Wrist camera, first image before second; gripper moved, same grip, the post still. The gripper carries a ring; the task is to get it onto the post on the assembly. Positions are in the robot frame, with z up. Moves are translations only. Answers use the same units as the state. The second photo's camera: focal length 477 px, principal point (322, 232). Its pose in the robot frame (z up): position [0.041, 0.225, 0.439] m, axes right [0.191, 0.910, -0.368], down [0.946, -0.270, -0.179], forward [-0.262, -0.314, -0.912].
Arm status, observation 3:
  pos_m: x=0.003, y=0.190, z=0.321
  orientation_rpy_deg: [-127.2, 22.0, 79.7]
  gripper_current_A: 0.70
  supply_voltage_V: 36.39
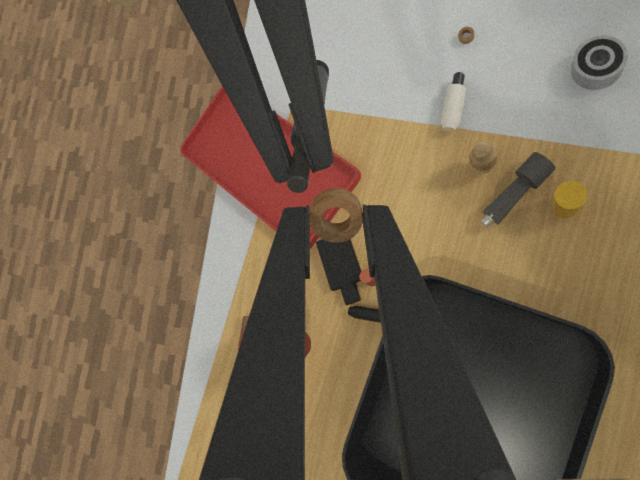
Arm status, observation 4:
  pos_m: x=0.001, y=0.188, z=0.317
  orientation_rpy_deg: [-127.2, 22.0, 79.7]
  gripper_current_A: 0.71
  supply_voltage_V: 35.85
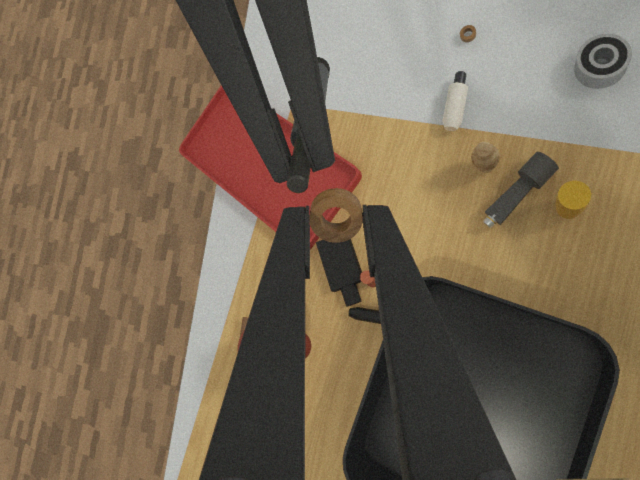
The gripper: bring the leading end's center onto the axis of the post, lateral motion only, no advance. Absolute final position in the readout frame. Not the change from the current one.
x=-0.002, y=0.177, z=0.321

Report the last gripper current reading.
0.71 A

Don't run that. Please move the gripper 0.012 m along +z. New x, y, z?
x=0.001, y=0.188, z=0.329

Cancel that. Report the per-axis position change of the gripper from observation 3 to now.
x=-0.002, y=-0.002, z=-0.004
